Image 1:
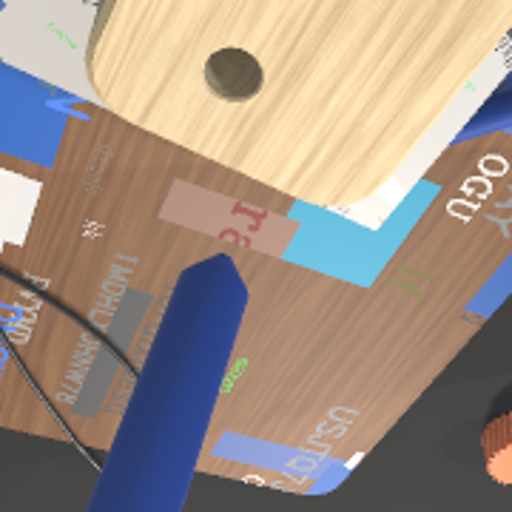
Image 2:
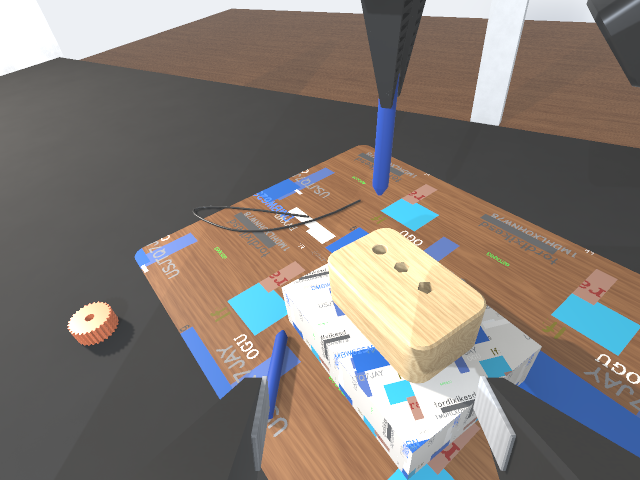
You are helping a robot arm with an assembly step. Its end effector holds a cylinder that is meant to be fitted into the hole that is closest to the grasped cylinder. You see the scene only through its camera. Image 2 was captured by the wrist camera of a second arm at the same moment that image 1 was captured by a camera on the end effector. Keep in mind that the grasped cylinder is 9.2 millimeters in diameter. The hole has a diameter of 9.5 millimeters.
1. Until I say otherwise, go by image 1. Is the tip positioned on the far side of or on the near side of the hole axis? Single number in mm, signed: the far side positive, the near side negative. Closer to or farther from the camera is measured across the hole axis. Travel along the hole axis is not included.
1
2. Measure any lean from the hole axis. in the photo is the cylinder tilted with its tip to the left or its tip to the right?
right
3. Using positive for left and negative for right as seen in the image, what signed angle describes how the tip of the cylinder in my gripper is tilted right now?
-11°
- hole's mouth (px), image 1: (232, 75)
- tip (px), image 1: (223, 260)
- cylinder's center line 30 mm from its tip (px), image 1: (157, 446)
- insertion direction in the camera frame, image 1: [-0.06, -0.75, 0.66]
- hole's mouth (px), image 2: (379, 249)
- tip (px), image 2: (379, 194)
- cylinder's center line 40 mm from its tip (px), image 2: (385, 125)
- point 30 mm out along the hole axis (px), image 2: (380, 213)
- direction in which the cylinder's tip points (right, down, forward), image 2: [0.00, 0.85, 0.52]
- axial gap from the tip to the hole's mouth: 44 mm
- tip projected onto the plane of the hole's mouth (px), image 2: (378, 249)
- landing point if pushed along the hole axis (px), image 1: (237, 78)
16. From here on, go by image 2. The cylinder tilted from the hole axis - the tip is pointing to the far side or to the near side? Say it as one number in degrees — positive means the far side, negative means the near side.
-10
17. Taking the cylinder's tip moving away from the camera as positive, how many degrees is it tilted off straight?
-10°
